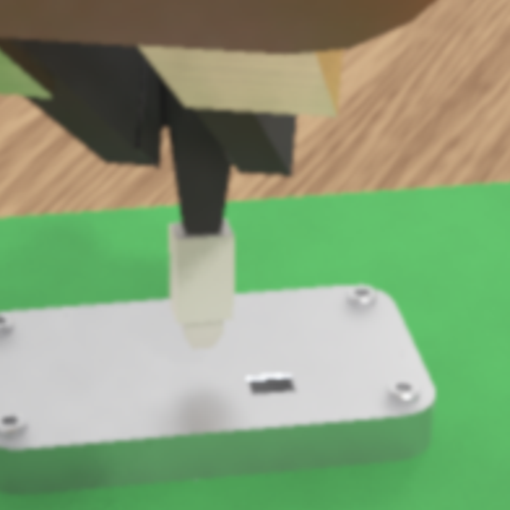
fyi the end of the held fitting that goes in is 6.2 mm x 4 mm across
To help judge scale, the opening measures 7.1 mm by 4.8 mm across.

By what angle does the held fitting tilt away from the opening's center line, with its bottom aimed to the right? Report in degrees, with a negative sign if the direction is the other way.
-0.2
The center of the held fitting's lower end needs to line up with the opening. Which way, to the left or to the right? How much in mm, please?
Right, 11.4 mm
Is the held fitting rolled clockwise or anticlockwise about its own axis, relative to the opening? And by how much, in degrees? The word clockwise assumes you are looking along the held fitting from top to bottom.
Unclear from this view: probably between 20.0 degrees clockwise and 10.0 degrees anticlockwise. I'd look again from closer, or from another side.
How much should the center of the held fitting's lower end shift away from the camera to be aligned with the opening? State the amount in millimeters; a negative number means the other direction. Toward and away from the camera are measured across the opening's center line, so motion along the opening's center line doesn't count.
-3.4
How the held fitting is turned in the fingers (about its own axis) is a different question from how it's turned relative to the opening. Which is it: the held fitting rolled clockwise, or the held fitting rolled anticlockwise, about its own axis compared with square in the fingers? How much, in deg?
Hard to tell from this view: somewhere between 3.0 degrees clockwise and 27.0 degrees anticlockwise. I'd look again from closer, or from another side.
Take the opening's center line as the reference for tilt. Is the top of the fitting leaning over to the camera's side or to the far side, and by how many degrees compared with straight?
To the far side, 2.6 degrees.
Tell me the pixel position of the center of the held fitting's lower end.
(201, 345)
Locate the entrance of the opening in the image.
(271, 384)
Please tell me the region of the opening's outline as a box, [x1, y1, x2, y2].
[247, 374, 296, 394]
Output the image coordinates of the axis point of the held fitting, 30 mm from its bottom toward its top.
(201, 172)
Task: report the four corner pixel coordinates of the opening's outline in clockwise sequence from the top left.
(247, 378), (290, 374), (296, 390), (252, 394)
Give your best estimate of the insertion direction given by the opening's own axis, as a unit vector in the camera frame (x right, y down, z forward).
[-0.01, 0.81, 0.59]
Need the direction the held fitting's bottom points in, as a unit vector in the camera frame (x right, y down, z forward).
[-0.01, 0.83, 0.55]
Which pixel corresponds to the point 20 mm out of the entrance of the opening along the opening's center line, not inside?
(274, 275)
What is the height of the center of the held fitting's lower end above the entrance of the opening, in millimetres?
5.2 mm
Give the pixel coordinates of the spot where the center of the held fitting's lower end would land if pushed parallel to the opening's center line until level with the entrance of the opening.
(201, 372)
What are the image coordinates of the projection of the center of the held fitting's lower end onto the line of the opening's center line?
(272, 357)
